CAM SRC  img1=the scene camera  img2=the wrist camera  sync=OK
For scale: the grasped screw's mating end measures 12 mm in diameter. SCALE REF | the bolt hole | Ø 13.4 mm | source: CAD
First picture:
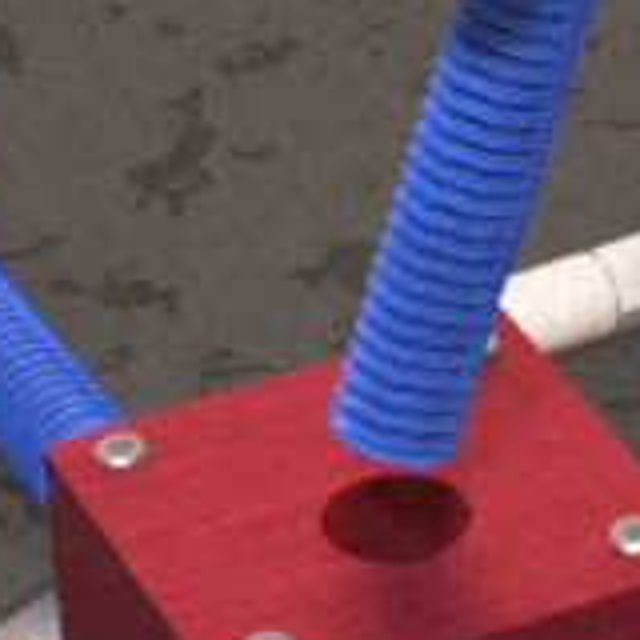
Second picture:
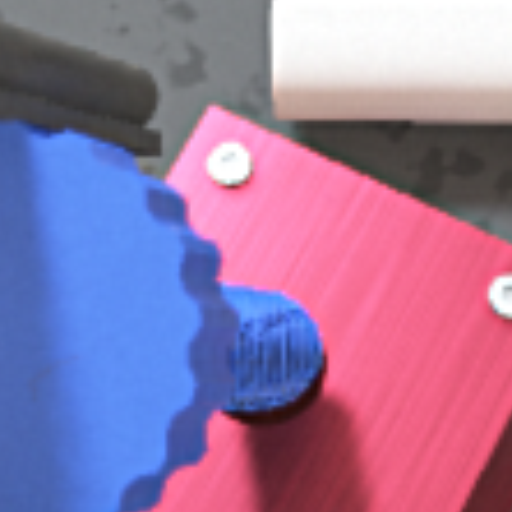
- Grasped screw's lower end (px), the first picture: [389, 437]
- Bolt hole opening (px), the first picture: [395, 517]
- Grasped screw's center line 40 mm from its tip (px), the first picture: [516, 30]
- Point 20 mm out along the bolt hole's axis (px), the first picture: [383, 329]
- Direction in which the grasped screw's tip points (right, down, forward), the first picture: [-0.28, 0.89, 0.36]
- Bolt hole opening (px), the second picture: [262, 365]
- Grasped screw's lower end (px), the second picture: [265, 348]
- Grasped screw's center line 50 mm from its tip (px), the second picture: [106, 341]
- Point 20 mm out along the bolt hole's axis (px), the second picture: [244, 296]
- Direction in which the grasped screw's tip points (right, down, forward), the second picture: [0.18, 0.00, 0.98]
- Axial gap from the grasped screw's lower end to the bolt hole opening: 7.7 mm
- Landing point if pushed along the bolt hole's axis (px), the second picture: [272, 373]
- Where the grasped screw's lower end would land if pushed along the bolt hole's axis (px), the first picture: [393, 508]
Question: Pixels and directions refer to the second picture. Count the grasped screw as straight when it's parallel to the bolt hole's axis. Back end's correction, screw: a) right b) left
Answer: a
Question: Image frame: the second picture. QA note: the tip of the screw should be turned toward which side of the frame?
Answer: Left
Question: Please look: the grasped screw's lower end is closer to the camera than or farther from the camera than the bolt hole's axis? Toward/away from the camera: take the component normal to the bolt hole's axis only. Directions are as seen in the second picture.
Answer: Closer
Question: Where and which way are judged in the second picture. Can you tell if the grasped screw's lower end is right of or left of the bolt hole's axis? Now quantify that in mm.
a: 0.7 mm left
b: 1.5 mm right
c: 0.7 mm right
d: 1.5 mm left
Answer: c
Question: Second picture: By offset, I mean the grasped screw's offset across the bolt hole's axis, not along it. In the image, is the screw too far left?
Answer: No
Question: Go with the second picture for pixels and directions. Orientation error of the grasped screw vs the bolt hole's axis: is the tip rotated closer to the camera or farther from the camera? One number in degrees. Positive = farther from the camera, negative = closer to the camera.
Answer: 16
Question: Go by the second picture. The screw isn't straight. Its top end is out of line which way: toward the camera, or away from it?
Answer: toward
